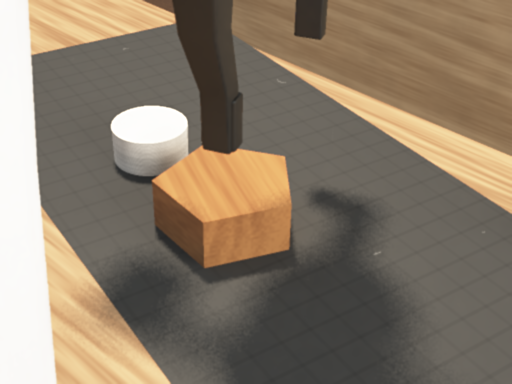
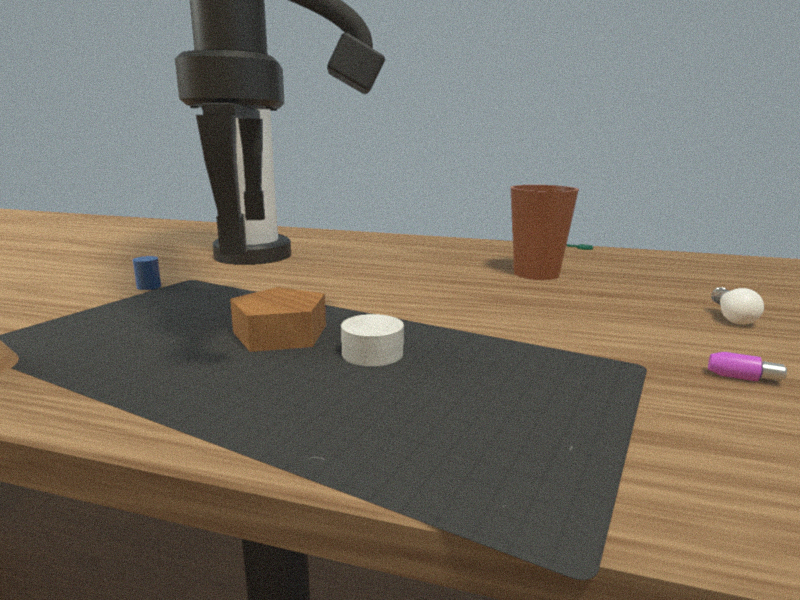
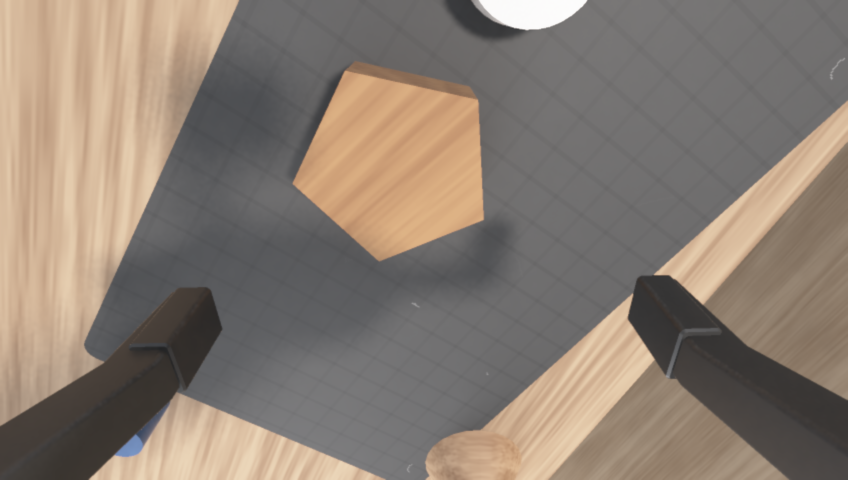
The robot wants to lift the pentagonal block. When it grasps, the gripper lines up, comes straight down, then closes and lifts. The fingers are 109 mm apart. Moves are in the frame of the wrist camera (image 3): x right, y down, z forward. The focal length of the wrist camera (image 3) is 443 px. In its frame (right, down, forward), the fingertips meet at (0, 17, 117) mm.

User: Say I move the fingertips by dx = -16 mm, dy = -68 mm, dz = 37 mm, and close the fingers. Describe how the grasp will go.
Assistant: It's held firmly, and lifts cleanly.
